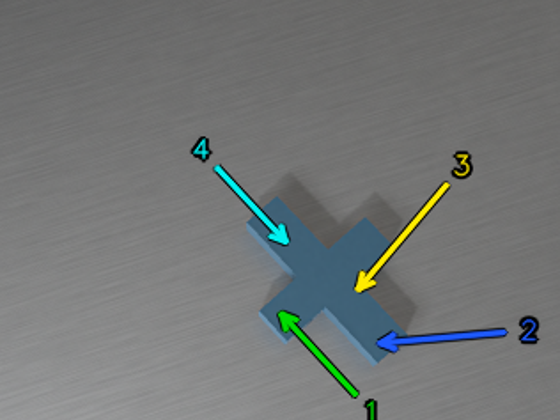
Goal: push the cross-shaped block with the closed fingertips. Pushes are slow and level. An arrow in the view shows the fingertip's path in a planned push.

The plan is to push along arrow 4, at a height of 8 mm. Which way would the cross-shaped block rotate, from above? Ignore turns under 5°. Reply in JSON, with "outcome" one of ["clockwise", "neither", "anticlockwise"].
{"outcome": "neither"}
